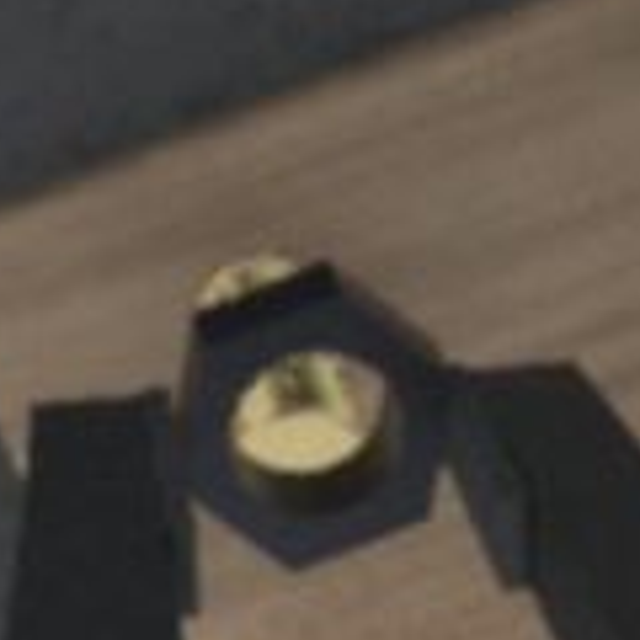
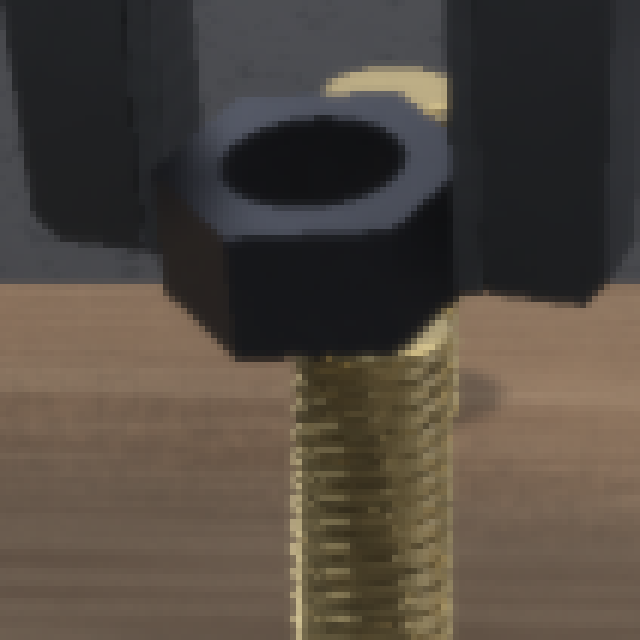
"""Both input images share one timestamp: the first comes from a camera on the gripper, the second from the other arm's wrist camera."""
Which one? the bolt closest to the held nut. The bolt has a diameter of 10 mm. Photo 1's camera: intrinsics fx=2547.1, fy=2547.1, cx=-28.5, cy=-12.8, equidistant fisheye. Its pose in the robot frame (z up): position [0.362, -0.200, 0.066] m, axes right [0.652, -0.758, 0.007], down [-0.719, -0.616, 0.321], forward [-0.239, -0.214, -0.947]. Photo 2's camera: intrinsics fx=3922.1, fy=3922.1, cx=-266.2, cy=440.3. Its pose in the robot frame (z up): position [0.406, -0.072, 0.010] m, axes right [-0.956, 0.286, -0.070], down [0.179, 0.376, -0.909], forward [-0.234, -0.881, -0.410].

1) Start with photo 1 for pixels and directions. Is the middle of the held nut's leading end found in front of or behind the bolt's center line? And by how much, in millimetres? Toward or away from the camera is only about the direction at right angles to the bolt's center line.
In front, 9.3 mm
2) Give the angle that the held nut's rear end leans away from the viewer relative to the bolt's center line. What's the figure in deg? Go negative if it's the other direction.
-10
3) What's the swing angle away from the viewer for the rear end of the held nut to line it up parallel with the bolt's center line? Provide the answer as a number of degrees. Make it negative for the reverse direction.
10
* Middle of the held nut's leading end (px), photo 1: (302, 393)
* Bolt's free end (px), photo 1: (299, 471)
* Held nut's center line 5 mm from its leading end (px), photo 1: (311, 418)
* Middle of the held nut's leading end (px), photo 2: (322, 288)
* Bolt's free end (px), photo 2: (372, 325)
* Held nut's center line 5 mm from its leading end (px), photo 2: (316, 214)
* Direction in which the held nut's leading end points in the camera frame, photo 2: [0.15, 0.83, 0.54]
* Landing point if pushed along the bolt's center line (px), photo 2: (323, 385)
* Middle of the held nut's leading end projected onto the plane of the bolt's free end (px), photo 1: (290, 350)
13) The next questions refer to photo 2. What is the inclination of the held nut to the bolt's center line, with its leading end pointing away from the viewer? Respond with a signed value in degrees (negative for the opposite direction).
9
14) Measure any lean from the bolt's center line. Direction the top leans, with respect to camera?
Toward the camera.
